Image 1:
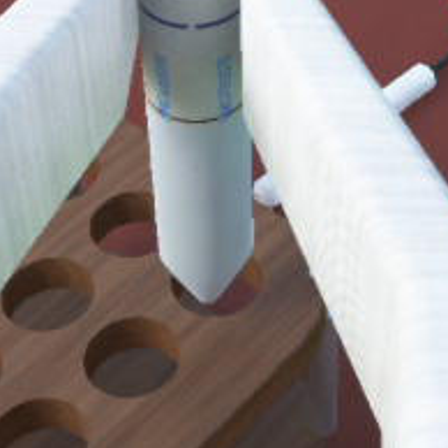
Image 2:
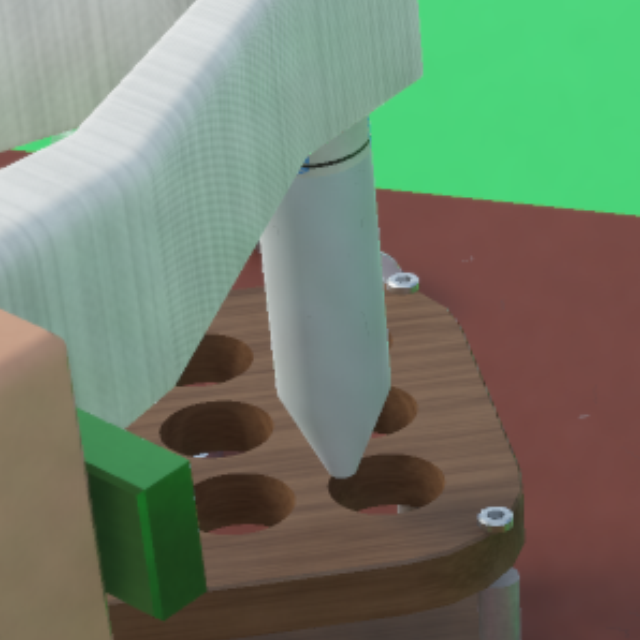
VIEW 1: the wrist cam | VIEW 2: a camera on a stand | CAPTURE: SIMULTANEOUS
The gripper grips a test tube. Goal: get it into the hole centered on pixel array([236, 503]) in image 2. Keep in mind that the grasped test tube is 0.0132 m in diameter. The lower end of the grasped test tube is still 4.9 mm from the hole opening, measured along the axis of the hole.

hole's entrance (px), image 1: x=132, y=356
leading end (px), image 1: x=208, y=294
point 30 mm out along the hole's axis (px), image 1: x=112, y=213
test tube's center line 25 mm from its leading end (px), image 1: x=202, y=182
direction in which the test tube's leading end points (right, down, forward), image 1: [-0.03, 0.74, 0.67]
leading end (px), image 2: x=342, y=470
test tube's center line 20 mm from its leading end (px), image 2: x=328, y=325
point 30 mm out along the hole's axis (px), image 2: x=215, y=277
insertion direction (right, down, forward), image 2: [0.01, 0.83, 0.56]
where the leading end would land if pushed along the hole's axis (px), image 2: x=344, y=505
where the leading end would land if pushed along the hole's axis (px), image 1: x=209, y=315
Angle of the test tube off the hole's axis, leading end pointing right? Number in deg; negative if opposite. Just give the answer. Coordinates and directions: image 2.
1.5
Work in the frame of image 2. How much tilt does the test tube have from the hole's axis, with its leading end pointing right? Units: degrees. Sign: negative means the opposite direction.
1.5
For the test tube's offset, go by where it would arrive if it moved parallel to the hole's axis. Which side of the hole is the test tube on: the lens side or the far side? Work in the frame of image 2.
the lens side
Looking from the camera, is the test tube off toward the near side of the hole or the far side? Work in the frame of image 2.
Near side
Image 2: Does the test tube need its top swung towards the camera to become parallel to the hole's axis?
no
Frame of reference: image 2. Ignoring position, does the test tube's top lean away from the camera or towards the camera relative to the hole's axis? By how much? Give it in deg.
towards, 3.7 deg
